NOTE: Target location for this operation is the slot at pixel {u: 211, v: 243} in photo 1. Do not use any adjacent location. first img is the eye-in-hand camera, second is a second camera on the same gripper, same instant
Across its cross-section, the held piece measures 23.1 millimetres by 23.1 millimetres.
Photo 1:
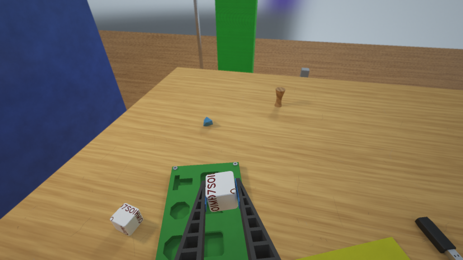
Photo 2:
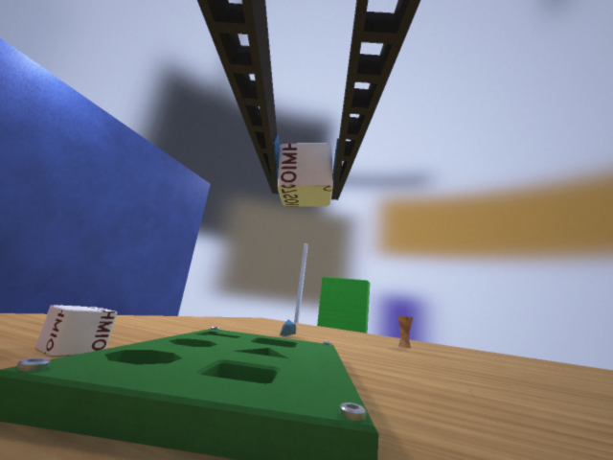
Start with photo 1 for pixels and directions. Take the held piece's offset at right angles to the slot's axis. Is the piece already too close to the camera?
No
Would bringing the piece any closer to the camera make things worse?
No
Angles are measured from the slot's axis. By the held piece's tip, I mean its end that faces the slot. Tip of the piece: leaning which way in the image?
Right
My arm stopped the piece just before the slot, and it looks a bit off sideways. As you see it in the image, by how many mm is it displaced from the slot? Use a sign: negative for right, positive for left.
-14.5 mm
